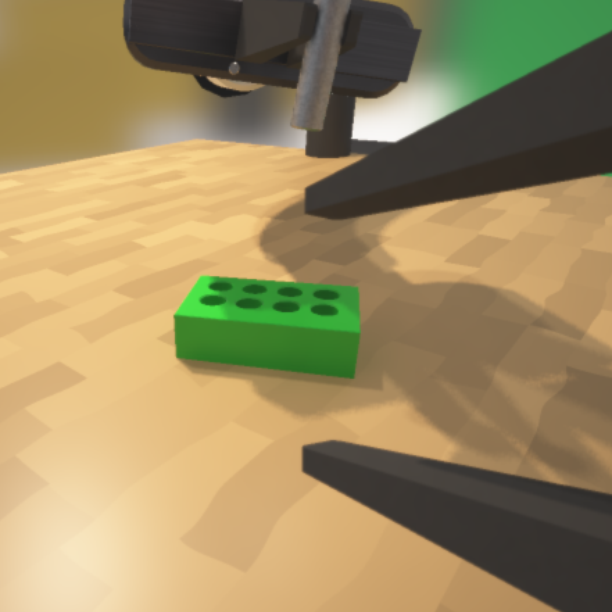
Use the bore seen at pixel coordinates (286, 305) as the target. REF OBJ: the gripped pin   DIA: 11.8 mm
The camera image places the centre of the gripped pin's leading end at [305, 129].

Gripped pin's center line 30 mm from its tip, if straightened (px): [311, 34]
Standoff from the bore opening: 76.2 mm
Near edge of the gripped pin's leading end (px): [305, 130]
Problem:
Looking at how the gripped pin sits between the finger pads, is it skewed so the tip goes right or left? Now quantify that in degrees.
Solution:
0 deg
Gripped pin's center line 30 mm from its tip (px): [325, 35]
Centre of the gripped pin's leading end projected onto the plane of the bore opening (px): [292, 315]
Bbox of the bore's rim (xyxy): [272, 300, 299, 311]
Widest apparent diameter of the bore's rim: 27 px
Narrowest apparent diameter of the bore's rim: 11 px
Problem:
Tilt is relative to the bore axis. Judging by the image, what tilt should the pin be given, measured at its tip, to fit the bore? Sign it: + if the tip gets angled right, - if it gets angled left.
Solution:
8°
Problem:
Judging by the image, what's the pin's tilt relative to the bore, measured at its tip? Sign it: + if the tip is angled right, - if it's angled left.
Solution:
-8°
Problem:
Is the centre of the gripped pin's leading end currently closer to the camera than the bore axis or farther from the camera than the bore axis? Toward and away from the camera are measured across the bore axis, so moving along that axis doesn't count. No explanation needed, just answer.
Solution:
Closer
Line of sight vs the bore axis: 65 deg
